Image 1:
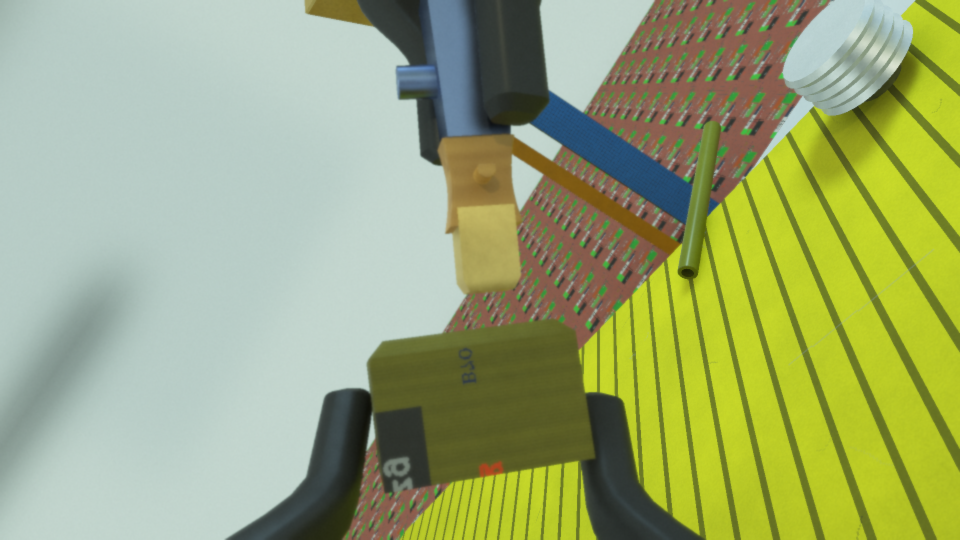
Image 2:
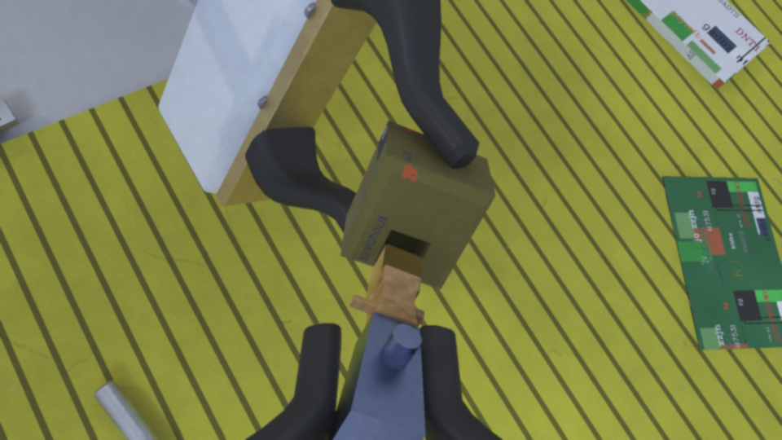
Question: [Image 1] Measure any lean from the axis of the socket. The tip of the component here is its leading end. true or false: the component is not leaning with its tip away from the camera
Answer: false
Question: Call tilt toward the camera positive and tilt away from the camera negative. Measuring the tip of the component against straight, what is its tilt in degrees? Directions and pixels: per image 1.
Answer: -3°
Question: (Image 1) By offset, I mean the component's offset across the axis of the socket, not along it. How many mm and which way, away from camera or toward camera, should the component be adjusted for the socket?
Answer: 2.4 mm away from the camera.
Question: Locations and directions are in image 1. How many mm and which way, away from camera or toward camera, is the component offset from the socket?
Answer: 2.4 mm toward the camera.
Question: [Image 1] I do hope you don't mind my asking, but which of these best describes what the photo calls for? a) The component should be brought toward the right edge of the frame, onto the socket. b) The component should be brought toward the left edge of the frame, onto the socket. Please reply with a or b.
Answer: a
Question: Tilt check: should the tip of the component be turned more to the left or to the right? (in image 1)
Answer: right
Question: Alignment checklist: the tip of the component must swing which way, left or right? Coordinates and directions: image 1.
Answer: right
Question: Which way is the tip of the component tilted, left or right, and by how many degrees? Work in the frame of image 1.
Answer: Left, 3 degrees
